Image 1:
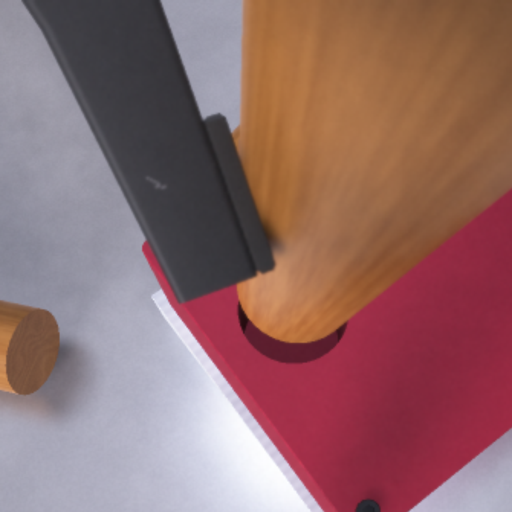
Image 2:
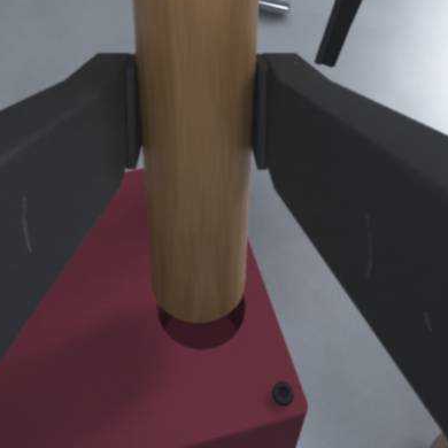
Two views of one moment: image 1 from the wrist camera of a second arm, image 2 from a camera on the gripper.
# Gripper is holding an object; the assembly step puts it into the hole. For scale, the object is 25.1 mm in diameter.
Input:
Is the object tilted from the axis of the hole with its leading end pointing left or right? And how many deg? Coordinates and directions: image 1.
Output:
left, 5 degrees

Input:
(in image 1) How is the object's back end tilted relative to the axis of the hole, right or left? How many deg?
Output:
right, 5 degrees

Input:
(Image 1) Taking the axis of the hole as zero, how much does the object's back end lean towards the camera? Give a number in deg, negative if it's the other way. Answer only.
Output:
+8

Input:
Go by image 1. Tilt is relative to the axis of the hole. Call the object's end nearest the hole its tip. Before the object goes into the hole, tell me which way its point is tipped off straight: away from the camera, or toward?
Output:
Away

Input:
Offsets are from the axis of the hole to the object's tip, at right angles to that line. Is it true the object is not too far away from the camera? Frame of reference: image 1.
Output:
No

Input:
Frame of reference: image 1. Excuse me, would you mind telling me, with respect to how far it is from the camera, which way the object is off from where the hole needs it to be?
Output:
Too far from the camera
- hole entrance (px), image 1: [293, 309]
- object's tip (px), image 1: [297, 283]
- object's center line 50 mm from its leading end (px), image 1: [335, 207]
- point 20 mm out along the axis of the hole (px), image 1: [296, 279]
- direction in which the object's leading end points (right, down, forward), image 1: [-0.16, 0.08, 0.98]
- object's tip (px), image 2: [198, 280]
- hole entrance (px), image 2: [200, 303]
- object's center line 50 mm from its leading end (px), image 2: [196, 136]
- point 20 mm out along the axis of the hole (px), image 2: [200, 266]
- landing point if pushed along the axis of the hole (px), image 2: [198, 306]
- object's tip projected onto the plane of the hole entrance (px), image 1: [295, 305]
